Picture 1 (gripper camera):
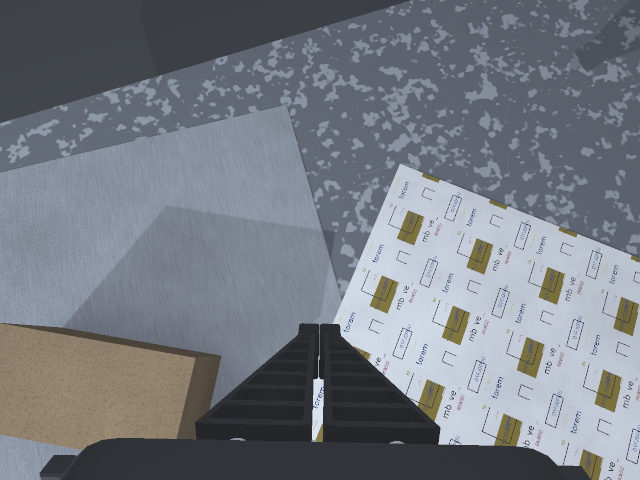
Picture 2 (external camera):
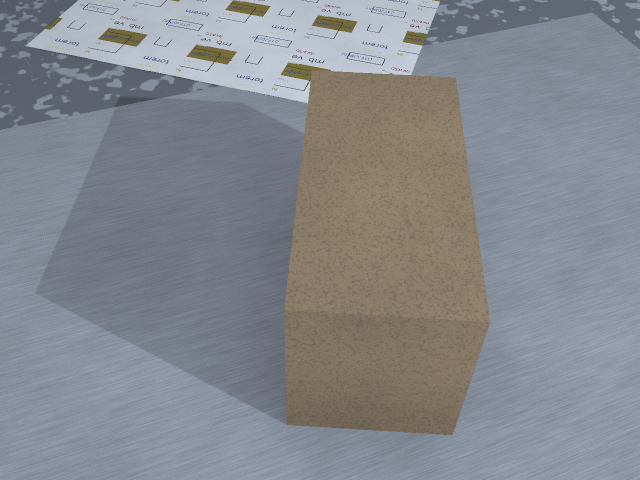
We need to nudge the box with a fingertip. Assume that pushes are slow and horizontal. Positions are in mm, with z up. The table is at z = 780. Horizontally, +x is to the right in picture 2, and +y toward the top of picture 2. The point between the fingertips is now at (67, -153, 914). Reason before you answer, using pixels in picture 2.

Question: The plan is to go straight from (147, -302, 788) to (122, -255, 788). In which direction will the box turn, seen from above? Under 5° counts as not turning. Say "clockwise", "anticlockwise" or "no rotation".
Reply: Center of mass: (377, 239)
Path: (480, 332) to (399, 236)
Looking along the push, its line passes 22 mm right of the center of mass.
Pushing on the right turns it counterclockwise.
Answer: anticlockwise
